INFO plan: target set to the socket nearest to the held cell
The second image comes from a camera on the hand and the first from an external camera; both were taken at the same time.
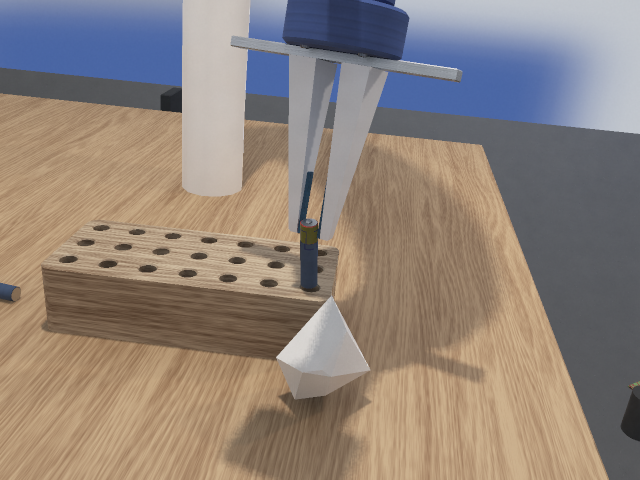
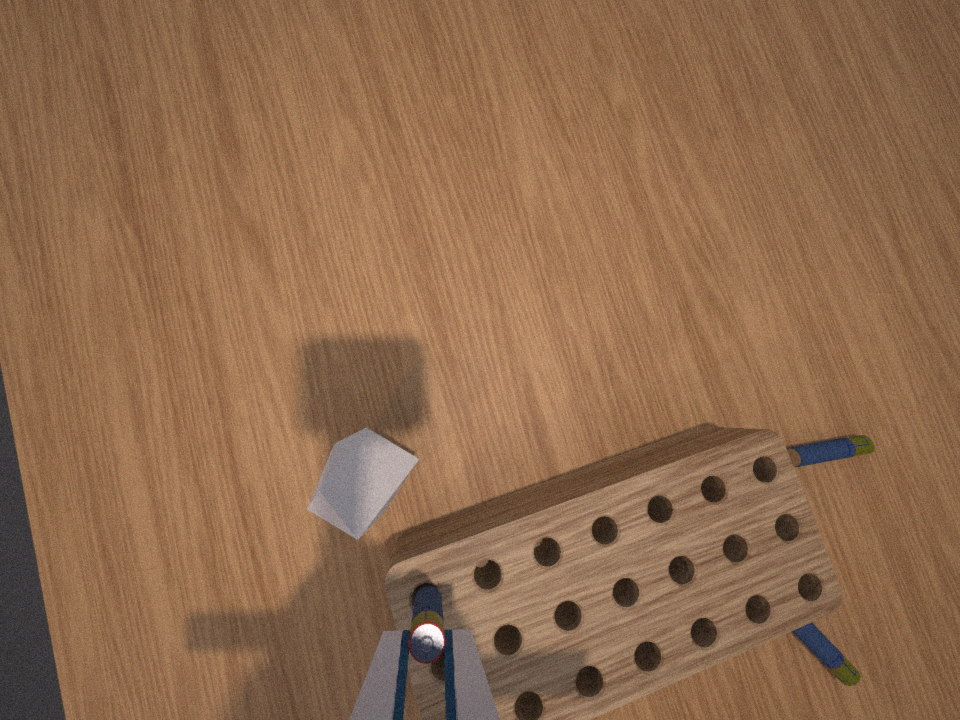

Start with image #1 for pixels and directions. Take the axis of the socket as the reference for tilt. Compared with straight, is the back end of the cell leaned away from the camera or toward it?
Toward the camera
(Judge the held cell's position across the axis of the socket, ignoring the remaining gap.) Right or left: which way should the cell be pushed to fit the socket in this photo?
It should be pushed to the right.
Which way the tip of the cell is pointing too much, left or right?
It points too much to the right.
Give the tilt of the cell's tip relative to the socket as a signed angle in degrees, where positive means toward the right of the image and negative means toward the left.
+3.4°
